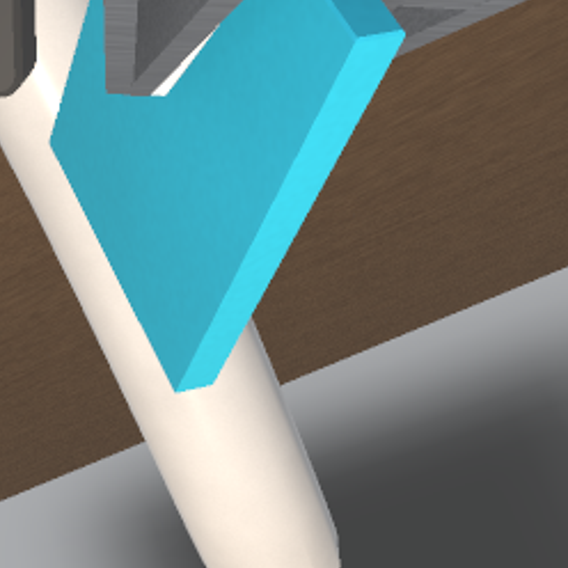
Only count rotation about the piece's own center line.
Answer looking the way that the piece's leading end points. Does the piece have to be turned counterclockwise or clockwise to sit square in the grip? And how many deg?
clockwise, 15.3°
